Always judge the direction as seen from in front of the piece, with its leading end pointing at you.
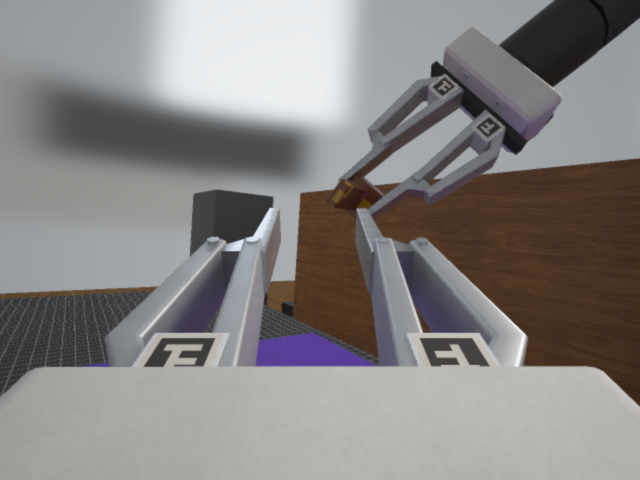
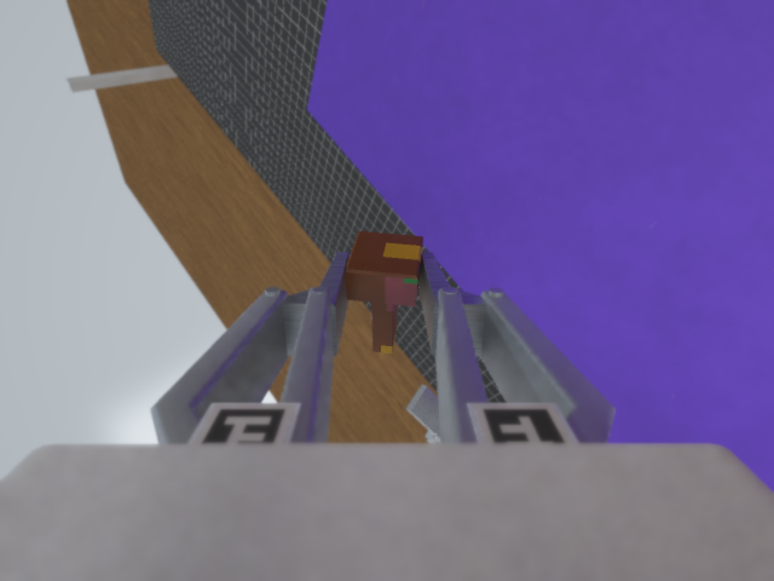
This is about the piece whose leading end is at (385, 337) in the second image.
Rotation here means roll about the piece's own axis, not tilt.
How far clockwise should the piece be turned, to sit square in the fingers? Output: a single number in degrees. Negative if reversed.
8.3
